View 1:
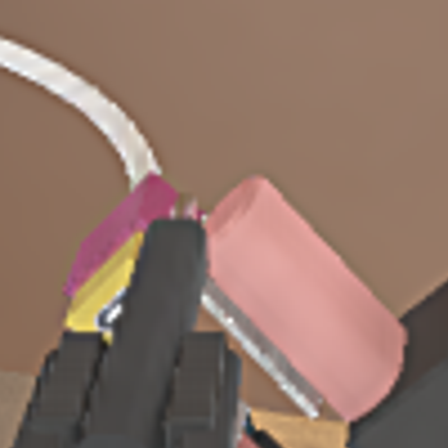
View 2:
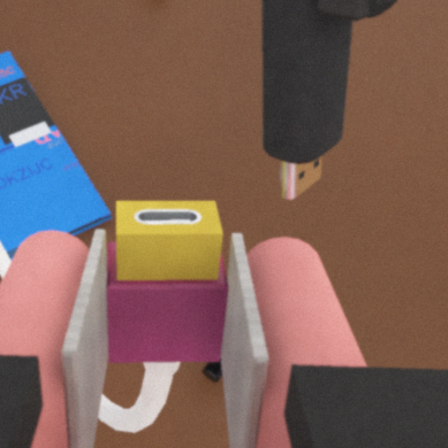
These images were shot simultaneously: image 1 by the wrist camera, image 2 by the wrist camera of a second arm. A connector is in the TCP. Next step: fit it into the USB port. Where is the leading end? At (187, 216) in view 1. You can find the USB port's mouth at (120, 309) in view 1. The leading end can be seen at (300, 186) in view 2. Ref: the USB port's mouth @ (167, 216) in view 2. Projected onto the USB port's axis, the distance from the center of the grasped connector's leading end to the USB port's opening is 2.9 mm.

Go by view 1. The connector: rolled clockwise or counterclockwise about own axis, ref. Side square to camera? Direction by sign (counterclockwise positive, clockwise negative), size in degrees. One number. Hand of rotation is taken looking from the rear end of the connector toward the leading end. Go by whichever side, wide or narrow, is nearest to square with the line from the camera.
16

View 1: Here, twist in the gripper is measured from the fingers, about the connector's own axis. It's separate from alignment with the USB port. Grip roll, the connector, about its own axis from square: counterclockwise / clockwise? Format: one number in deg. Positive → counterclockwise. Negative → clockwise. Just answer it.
0

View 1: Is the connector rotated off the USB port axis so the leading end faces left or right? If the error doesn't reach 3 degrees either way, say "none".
none

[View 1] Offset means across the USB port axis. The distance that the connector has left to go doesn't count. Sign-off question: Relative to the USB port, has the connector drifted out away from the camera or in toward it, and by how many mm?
In toward the camera, 19 mm

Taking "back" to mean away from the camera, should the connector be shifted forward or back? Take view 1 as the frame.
back

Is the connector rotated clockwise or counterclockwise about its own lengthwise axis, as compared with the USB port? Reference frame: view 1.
Counterclockwise

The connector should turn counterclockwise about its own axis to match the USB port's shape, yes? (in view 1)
No

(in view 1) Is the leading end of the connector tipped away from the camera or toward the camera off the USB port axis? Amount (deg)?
Toward, 9 degrees

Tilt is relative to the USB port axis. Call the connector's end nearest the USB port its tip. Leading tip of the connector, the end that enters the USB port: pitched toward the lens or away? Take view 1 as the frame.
Toward the lens

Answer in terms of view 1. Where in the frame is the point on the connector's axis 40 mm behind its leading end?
(124, 434)

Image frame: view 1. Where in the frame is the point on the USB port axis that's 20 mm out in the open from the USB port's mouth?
(94, 394)

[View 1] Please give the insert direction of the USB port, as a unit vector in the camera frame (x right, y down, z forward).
[0.00, -0.30, 0.95]

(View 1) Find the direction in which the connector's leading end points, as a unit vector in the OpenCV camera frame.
[0.06, -0.43, 0.90]

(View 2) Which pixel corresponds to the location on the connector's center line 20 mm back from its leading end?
(306, 51)

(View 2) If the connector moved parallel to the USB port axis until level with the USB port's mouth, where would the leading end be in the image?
(297, 204)

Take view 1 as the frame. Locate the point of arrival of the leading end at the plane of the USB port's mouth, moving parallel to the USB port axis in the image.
(189, 205)

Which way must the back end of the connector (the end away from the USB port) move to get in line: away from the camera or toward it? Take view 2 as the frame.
Away from the camera

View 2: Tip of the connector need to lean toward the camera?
Yes
